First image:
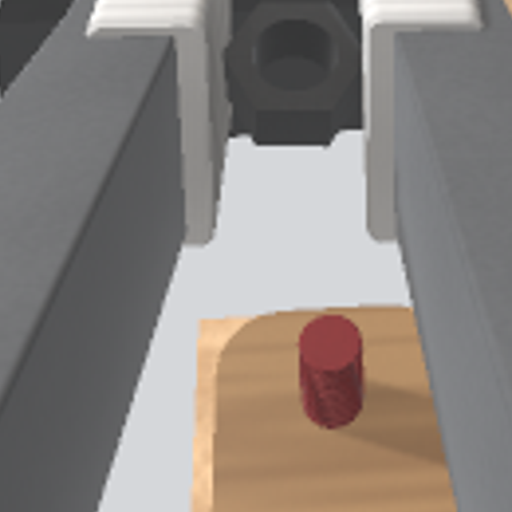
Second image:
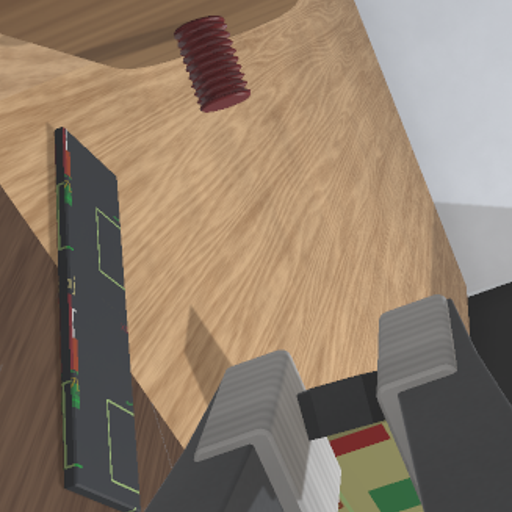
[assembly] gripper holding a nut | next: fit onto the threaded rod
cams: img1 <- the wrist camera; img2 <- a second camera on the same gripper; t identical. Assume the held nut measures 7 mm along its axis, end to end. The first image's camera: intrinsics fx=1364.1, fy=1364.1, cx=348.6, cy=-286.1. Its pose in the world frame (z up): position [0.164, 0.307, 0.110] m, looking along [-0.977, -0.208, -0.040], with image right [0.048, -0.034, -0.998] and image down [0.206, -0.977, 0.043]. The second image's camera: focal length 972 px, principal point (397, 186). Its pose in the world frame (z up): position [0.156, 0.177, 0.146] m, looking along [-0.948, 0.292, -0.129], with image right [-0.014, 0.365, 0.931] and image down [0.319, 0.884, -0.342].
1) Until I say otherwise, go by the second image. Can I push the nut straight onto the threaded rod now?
Not yet. Swing the nut's tail end 5° to the right and 8° further from the camera, pivoting on its leading end. Shift the nut 2.8 mm to the left and 0.6 mm further from the camera. Then slide it straight on.
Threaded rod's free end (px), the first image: (330, 341)
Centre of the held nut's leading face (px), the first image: (293, 92)
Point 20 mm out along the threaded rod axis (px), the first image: (326, 235)
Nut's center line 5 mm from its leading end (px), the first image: (294, 64)
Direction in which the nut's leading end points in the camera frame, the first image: [-0.05, 0.75, 0.66]
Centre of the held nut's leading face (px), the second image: (344, 380)
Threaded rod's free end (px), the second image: (226, 103)
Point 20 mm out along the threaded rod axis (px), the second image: (271, 232)
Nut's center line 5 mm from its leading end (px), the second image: (353, 415)
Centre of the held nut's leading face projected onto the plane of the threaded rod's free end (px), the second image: (244, 96)
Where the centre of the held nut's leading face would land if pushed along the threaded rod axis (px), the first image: (306, 342)

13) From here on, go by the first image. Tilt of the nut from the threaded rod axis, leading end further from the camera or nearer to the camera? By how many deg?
Further, 10°
